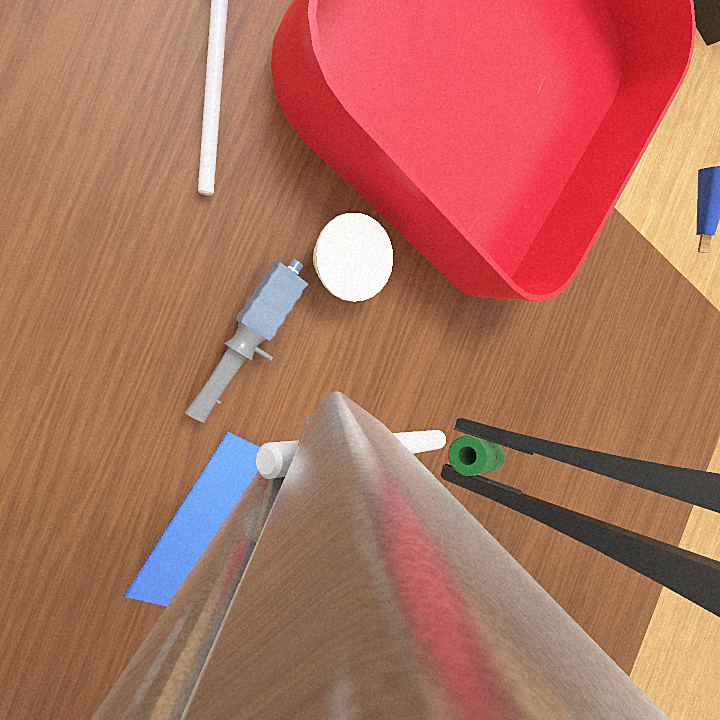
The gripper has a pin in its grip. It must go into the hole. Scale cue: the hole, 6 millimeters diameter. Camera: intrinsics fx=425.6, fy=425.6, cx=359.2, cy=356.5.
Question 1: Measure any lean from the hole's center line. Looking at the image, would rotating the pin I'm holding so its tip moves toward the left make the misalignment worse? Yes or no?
No

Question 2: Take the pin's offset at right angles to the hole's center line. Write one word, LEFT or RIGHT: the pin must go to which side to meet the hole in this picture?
RIGHT

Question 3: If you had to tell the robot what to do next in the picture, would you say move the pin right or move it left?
I'd say move it right.

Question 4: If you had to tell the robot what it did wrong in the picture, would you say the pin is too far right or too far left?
I'd say it's too far left.

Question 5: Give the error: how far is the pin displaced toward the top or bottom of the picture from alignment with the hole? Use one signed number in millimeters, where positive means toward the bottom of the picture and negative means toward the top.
-4.2 mm

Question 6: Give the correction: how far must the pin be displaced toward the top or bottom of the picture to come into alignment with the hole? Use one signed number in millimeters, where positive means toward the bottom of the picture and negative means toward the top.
+4.2 mm

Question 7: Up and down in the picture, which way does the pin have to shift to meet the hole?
Down

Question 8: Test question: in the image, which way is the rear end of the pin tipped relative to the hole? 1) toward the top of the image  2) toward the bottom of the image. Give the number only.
2

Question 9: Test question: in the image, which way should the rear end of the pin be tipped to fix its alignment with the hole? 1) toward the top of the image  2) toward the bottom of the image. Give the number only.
1

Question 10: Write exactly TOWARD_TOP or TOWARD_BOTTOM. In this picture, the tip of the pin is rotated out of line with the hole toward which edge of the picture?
TOWARD_TOP
